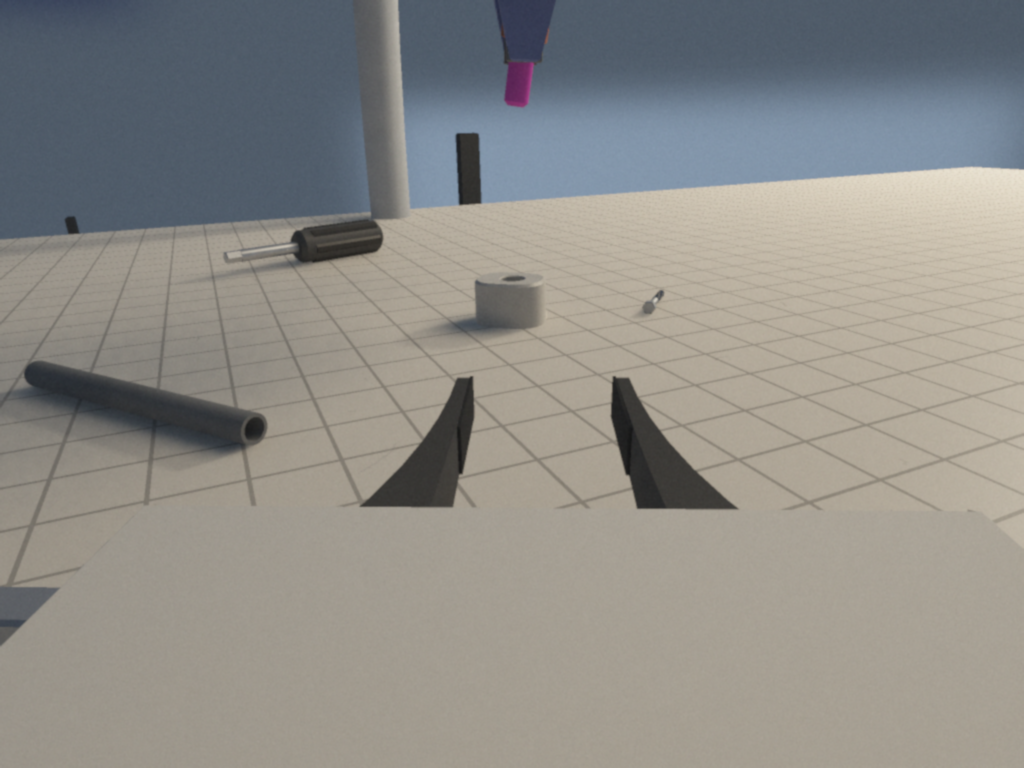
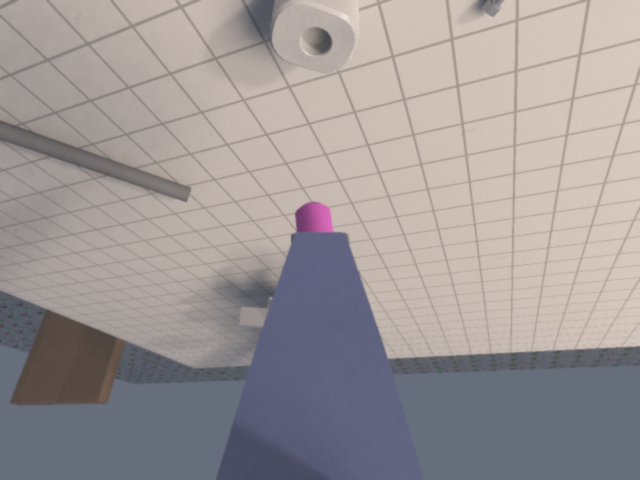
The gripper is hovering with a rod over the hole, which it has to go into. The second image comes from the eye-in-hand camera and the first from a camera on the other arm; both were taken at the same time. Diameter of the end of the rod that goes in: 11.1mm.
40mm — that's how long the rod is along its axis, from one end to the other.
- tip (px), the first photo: [515, 106]
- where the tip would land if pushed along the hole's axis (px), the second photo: [323, 47]
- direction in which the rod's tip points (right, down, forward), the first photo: [-0.13, 0.92, 0.38]
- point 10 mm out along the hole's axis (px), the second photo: [314, 58]

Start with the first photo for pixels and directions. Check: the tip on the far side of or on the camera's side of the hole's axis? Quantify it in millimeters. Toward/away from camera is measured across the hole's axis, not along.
camera's side, 2 mm
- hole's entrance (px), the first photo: [512, 278]
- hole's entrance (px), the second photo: [315, 42]
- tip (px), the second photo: [312, 208]

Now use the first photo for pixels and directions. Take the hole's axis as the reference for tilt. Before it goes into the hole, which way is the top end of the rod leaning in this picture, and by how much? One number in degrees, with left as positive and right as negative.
-9°
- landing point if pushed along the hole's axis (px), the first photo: [518, 279]
